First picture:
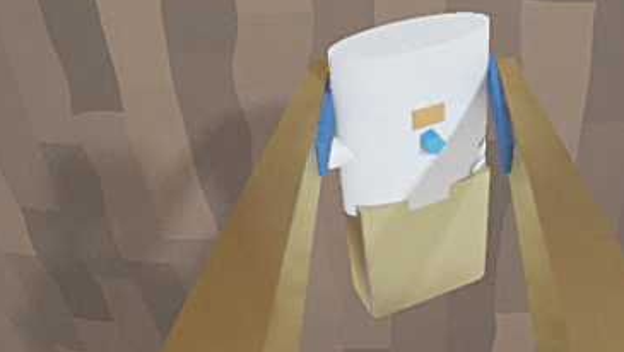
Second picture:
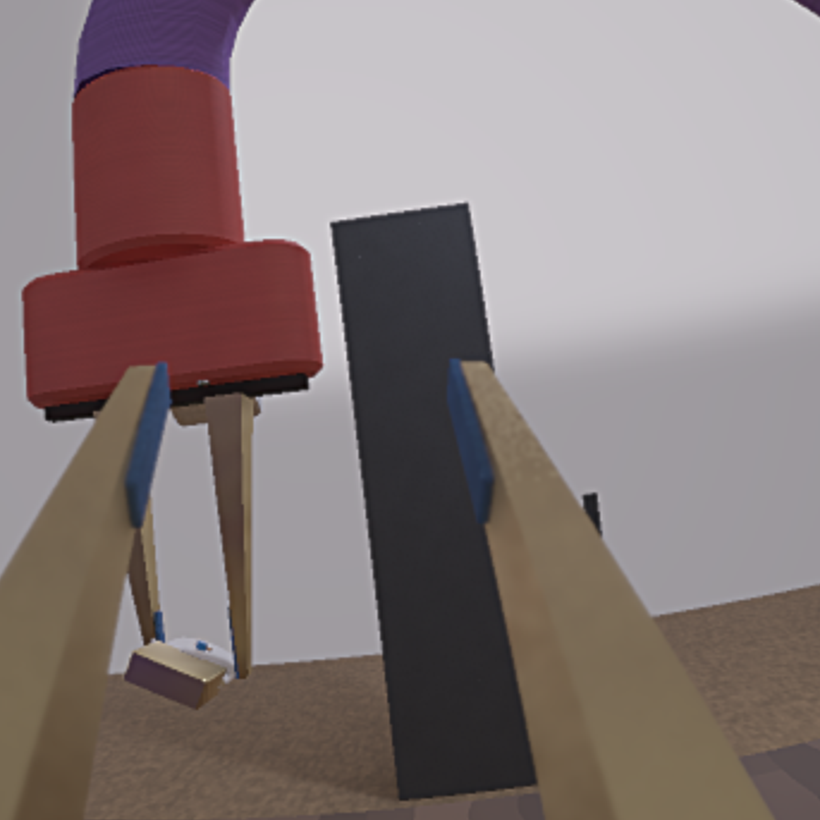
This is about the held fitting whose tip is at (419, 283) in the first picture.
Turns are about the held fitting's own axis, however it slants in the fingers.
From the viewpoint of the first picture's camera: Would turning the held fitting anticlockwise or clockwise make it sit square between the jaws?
Clockwise
